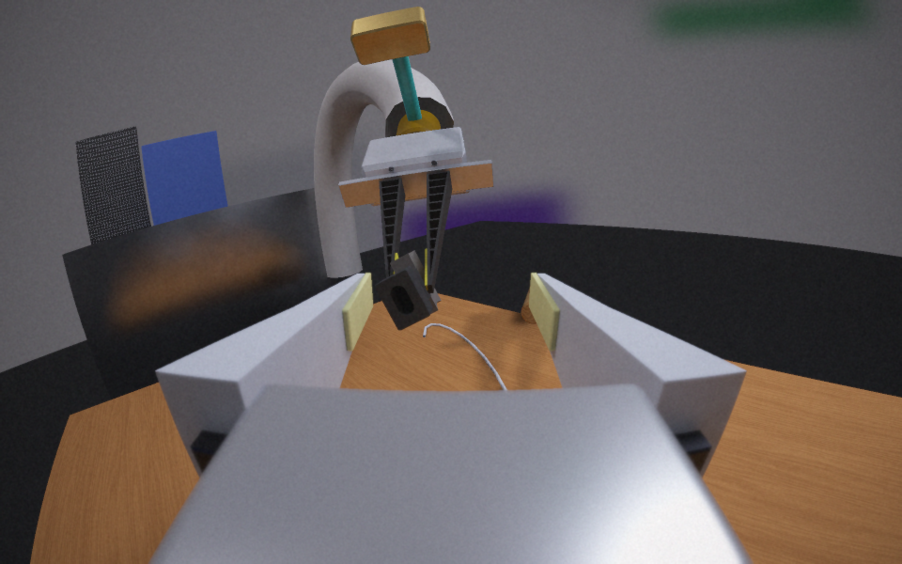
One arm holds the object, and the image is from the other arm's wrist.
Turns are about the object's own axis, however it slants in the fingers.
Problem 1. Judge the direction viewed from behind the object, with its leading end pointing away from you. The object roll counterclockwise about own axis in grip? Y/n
No
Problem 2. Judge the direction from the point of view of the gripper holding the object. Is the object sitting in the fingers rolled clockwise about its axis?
Yes
